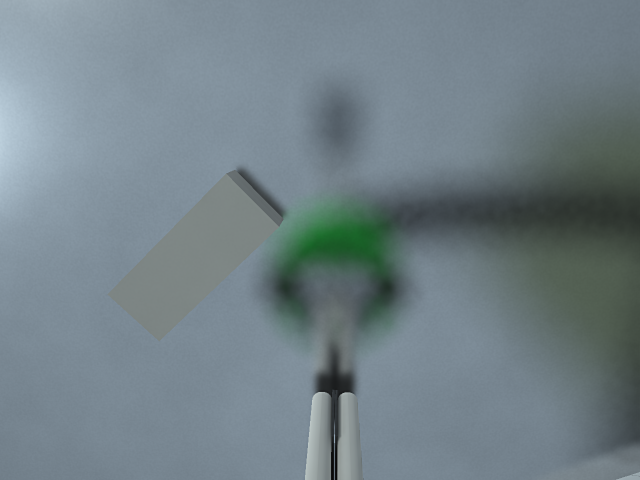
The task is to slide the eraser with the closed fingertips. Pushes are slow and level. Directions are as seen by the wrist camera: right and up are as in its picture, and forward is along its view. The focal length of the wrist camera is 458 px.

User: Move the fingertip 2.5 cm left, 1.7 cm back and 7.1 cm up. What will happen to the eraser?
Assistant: It slides, and turns counterclockwise by about 30° (seen from above).

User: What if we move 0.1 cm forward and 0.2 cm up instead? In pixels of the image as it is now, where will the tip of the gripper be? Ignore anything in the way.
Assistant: [334, 409]
